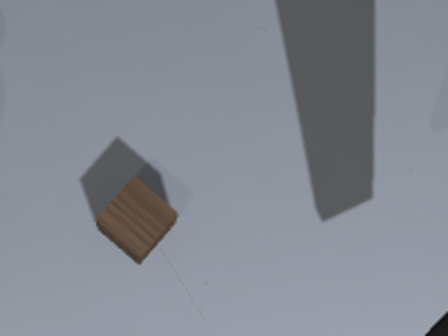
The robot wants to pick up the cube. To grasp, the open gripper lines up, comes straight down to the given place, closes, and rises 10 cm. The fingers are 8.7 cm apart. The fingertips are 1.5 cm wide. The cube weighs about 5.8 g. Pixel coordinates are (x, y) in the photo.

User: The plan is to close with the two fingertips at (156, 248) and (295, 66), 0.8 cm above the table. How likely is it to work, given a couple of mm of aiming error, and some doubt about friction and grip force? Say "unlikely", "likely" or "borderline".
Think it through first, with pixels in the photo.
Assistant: Way in: a finger hits the cube at (139, 240).
Answer: unlikely
